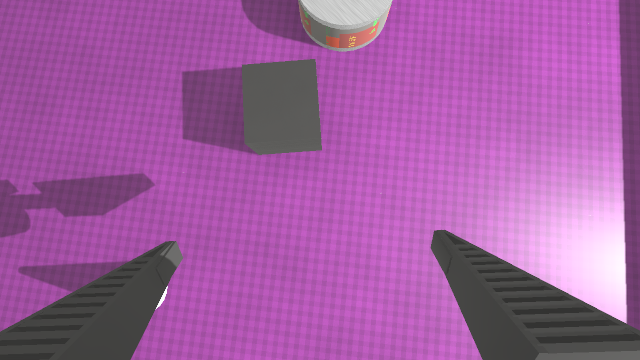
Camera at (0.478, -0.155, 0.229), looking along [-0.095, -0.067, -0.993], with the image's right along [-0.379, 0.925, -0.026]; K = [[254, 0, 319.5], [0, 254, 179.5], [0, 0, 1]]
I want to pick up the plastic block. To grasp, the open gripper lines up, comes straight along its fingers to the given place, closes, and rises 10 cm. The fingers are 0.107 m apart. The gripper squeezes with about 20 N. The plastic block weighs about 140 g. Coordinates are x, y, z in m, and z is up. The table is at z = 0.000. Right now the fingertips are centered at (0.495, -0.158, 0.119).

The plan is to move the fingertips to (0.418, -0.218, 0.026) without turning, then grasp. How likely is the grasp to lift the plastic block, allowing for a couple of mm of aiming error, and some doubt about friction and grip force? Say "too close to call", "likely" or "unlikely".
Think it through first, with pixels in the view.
Open fingertips: (220, 116) and (348, 110)
Their height above the table: 0.026 m
Way in: clear.
The fingers overlap it by 0.022 m from their tips.
Width at the pads: 0.058 m
Once gripped, the pads press on it head-on.
Weight: about 140 g
Center of mass: (284, 110)
The pads can hold that.
Answer: likely
